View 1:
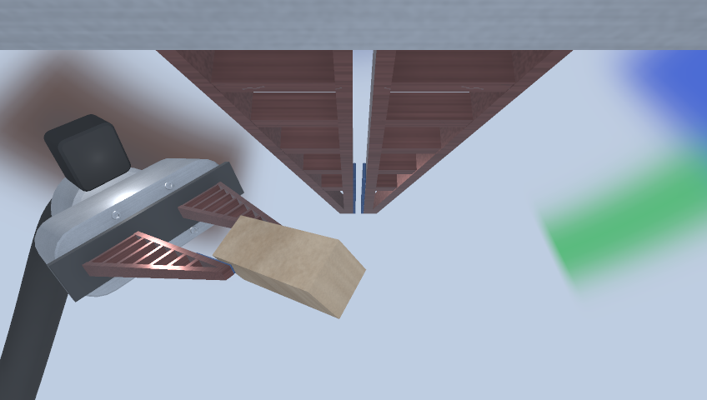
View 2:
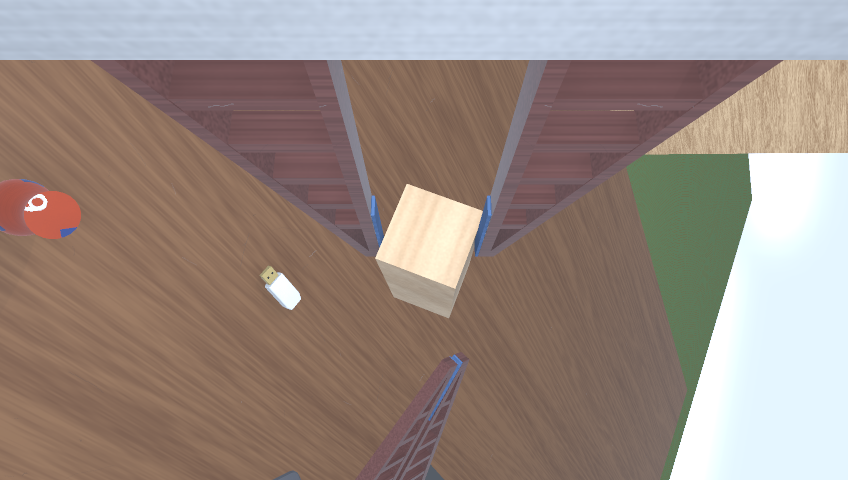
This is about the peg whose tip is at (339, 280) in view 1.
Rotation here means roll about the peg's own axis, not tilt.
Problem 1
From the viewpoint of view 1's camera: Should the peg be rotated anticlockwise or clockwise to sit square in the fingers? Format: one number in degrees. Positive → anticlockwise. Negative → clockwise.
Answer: -21

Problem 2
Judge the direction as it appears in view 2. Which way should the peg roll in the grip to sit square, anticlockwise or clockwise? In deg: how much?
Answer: 21° anticlockwise

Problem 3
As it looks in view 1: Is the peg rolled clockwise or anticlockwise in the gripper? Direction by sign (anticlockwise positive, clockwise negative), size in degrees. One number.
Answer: 21
